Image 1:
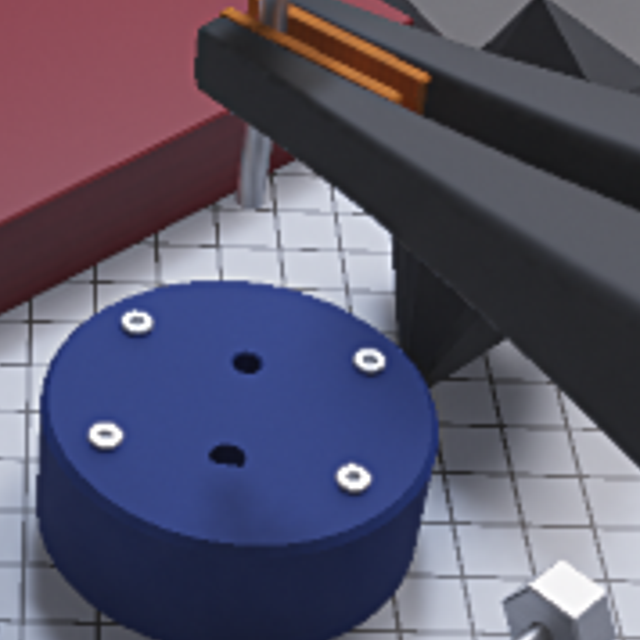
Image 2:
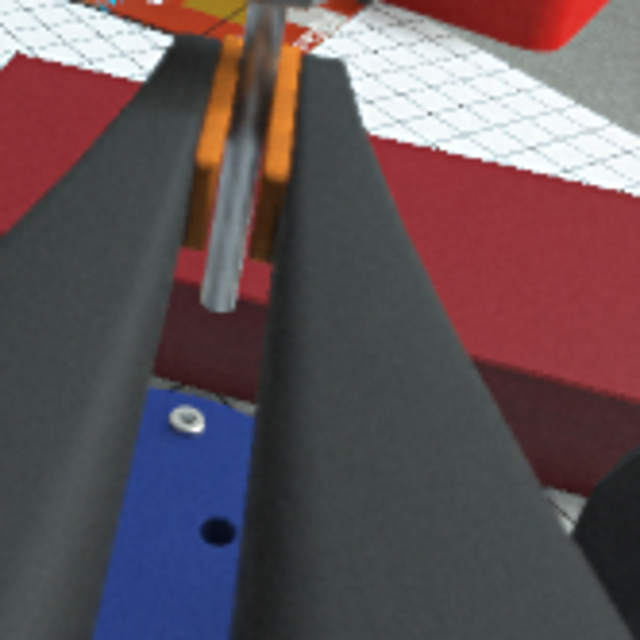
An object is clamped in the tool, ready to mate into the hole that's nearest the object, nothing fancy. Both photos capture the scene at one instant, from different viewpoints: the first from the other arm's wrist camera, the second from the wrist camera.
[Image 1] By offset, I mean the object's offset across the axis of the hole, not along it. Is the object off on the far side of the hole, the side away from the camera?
No
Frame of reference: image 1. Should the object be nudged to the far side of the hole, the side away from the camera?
Yes
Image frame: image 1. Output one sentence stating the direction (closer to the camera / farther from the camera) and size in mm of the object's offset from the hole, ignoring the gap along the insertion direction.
The object is 3.8 mm closer to the camera.
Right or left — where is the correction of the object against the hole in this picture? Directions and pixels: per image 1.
Right
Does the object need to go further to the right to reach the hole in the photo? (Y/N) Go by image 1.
Y
